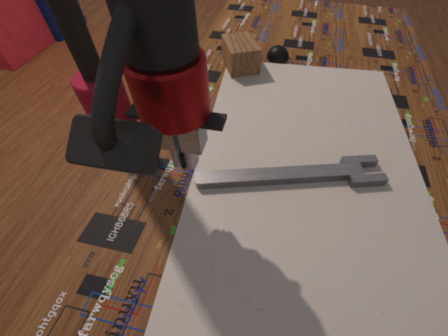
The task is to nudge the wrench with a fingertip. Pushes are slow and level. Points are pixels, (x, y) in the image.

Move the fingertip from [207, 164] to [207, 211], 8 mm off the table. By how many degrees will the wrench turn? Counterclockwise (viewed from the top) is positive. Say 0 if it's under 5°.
23
